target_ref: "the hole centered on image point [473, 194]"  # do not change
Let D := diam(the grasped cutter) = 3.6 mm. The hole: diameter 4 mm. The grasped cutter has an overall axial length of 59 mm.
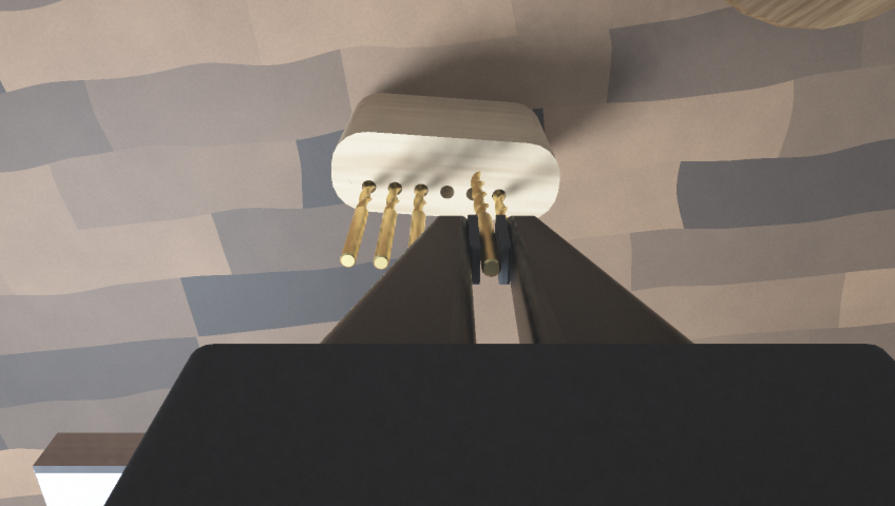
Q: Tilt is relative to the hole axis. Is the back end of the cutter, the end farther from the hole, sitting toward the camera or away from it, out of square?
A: Toward the camera
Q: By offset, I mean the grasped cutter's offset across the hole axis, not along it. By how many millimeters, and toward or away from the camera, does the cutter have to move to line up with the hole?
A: 8.5 mm away from the camera.
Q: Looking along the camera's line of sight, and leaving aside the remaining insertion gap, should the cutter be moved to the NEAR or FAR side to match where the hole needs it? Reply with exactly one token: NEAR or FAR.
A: FAR
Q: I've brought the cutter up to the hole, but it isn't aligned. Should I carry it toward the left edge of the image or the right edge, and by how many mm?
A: The left edge, 1.4 mm
